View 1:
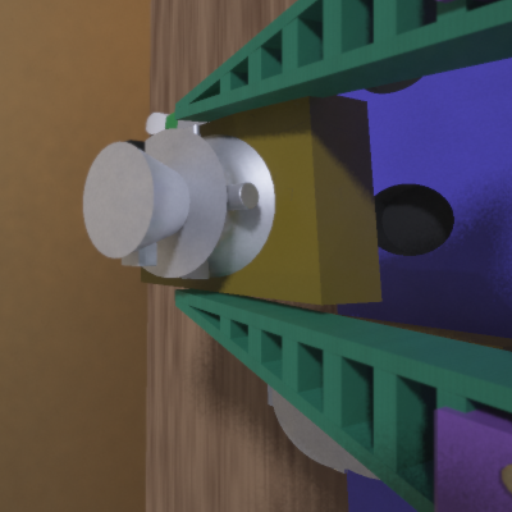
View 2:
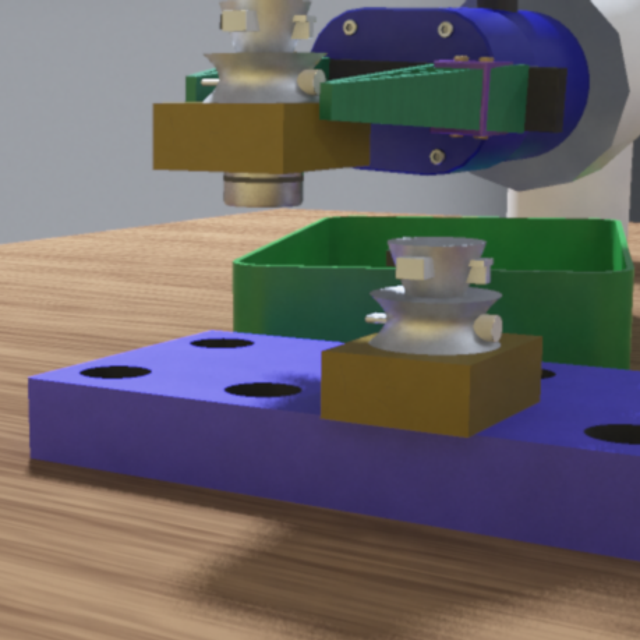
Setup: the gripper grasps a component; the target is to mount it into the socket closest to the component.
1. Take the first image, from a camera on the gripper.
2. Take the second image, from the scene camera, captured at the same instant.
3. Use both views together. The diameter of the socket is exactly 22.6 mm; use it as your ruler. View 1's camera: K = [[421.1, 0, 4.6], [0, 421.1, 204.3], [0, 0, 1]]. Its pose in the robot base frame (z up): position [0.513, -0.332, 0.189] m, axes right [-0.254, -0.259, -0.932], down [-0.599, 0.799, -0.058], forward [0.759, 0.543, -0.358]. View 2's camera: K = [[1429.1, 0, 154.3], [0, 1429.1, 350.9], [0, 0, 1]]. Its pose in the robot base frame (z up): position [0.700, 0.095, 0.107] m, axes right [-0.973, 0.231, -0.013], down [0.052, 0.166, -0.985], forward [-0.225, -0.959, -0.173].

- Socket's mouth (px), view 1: (405, 219)
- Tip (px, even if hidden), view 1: (288, 210)
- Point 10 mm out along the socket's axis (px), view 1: (385, 218)
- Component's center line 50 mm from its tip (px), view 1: (133, 201)
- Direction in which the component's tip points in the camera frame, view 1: [0.93, 0.05, 0.36]
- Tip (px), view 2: (263, 204)
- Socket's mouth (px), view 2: (262, 389)
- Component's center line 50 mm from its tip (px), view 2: (265, 22)
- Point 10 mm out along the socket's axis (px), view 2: (262, 355)
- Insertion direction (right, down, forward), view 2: [0.01, 0.98, 0.17]
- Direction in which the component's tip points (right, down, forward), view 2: [0.00, 0.98, 0.18]
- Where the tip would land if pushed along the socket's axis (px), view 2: (263, 389)
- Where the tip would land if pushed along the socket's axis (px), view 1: (405, 219)
